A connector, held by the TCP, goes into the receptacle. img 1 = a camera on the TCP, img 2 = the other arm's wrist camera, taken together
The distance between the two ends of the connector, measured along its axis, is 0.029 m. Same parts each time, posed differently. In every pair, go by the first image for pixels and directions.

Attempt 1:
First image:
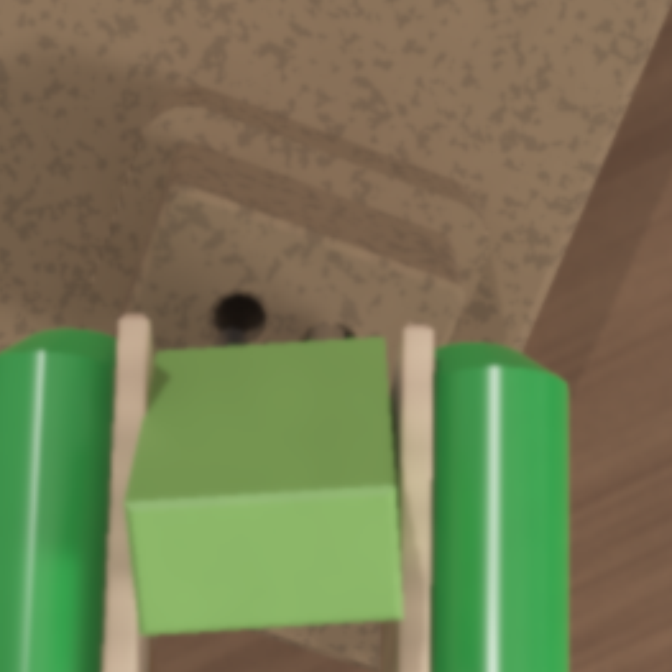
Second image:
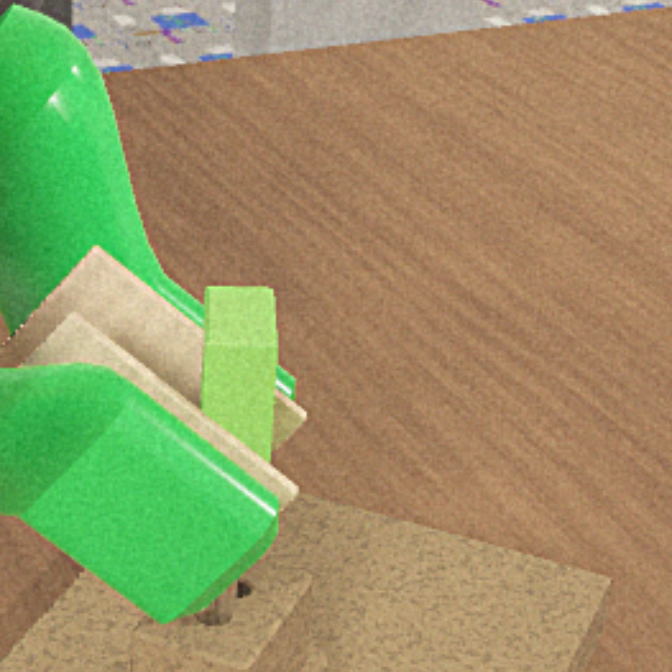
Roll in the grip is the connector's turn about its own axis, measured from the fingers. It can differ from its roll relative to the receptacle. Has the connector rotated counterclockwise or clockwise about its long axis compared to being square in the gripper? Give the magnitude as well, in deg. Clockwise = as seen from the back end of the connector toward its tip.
Counterclockwise, 6°
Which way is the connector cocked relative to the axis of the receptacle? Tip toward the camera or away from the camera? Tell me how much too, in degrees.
0°
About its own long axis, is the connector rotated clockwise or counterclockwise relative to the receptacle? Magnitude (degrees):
Counterclockwise, 24°
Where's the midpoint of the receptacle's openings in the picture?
[284, 337]
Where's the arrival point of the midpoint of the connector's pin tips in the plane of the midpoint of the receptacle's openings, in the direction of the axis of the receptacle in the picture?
[279, 338]
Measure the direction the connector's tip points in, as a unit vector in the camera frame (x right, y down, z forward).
[-0.01, -0.41, 0.91]

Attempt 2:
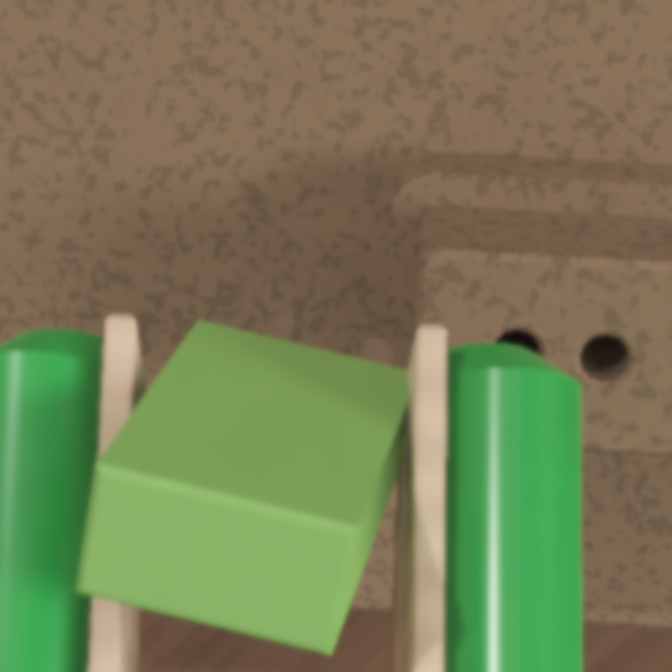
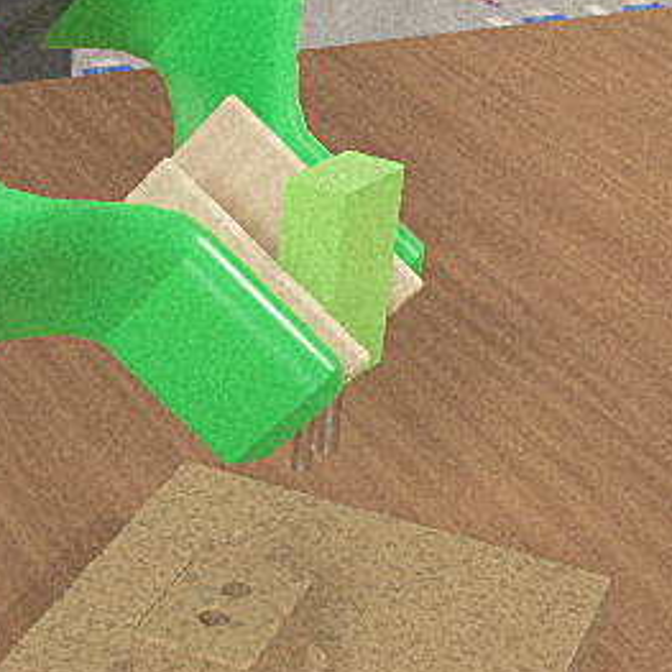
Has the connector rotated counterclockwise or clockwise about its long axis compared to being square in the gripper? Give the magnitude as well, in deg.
Clockwise, 9°
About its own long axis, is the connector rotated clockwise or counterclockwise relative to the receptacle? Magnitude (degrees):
Clockwise, 9°
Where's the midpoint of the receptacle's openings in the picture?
[560, 357]
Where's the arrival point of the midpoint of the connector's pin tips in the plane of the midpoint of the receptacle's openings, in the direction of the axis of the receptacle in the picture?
[339, 291]
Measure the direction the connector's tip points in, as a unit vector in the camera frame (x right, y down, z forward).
[0.15, -0.41, 0.90]
